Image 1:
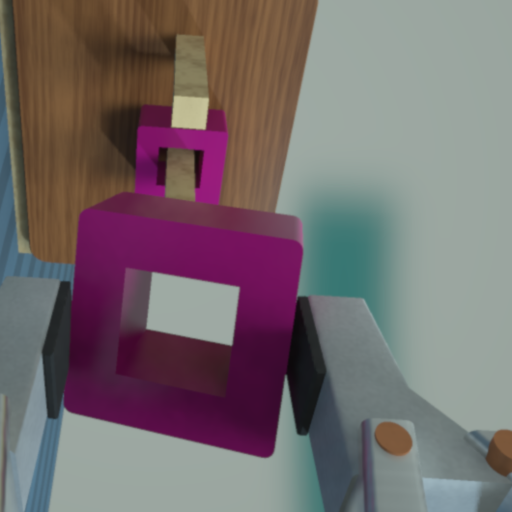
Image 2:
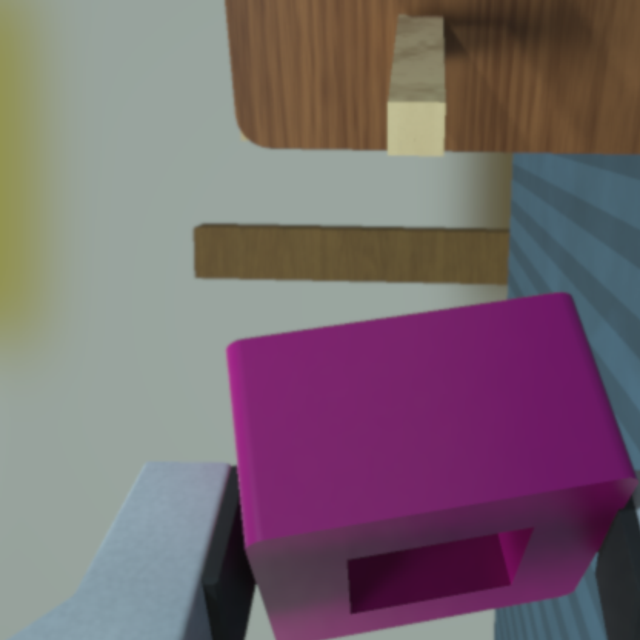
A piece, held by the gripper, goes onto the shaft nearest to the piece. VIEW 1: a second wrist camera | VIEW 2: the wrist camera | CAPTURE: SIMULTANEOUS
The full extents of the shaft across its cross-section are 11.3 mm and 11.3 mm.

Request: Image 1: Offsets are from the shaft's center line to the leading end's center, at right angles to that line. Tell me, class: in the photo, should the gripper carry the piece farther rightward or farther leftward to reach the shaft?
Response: It should carry it farther leftward.

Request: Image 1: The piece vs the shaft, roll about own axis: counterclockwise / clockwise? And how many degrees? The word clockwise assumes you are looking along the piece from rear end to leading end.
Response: Counterclockwise, 0.9 degrees

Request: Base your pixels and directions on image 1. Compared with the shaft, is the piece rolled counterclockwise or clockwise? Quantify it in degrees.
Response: Counterclockwise, 0.9 degrees

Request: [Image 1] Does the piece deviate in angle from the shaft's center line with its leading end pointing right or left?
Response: Right

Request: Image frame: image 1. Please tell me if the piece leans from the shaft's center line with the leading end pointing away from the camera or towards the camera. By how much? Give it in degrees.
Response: Away, 25.2 degrees
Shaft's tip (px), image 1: (189, 112)
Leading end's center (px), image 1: (196, 293)
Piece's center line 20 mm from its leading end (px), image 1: (177, 328)
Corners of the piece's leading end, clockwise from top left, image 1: (117, 190), (303, 216), (277, 398), (101, 360)
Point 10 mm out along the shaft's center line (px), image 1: (190, 126)
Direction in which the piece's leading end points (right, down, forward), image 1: [0.23, -0.12, 0.96]
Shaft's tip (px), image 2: (416, 129)
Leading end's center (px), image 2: (398, 398)
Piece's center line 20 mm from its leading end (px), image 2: (432, 556)
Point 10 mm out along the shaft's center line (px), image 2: (415, 149)
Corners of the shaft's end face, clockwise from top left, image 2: (388, 102), (445, 102), (443, 156), (388, 155)
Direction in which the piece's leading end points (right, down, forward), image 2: [-0.18, -0.82, 0.55]
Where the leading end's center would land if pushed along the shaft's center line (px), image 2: (412, 130)
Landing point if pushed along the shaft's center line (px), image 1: (192, 112)

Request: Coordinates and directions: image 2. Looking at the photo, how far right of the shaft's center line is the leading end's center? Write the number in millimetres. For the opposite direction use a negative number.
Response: -0.8
